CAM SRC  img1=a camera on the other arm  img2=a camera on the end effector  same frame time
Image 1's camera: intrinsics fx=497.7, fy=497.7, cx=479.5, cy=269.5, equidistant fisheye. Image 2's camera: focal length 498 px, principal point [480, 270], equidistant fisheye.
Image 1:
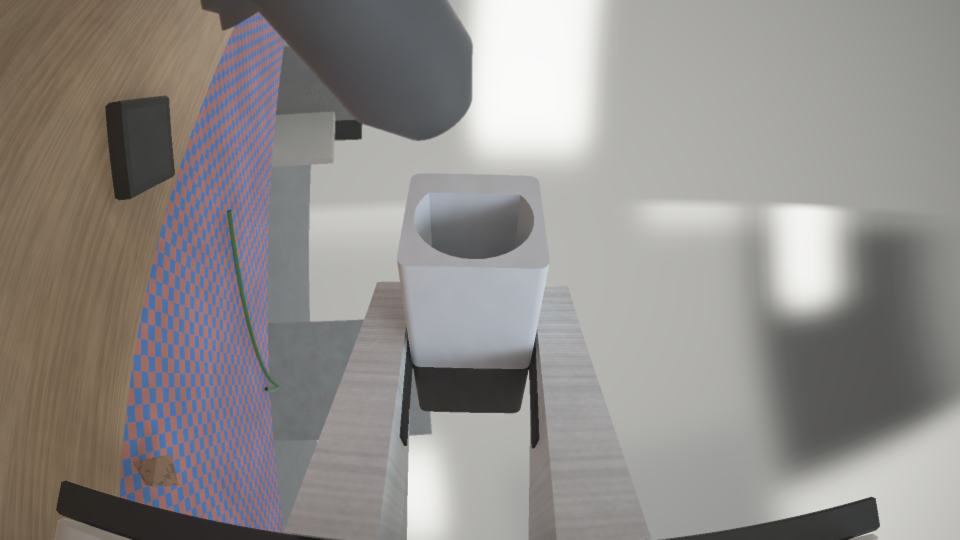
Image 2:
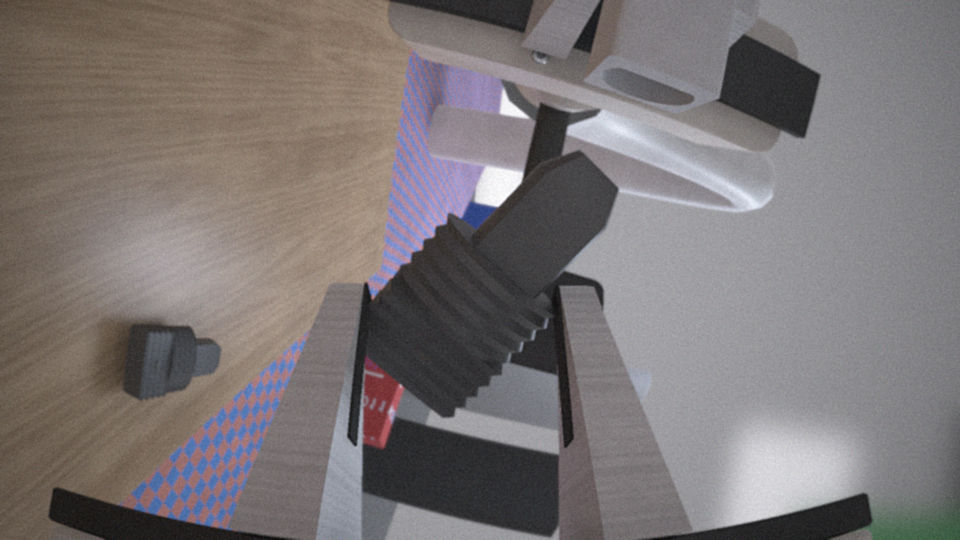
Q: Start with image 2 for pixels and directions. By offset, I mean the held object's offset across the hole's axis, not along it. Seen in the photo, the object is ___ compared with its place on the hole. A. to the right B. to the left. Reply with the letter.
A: B
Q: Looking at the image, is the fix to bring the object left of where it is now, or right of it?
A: The fix is to bring it right.
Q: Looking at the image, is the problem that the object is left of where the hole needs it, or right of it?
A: It's left of it.
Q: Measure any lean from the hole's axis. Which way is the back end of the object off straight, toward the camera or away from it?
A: Away from the camera, by 3°.
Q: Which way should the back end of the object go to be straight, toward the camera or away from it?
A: Toward the camera, by 3°.
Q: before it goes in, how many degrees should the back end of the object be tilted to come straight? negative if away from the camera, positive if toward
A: +3°
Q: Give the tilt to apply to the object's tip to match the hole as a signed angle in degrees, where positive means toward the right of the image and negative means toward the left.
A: -29°
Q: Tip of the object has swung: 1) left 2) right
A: 2
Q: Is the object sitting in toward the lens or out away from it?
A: in
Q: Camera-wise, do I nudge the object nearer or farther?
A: farther
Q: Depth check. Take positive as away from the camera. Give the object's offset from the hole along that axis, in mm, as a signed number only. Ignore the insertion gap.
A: -1.2
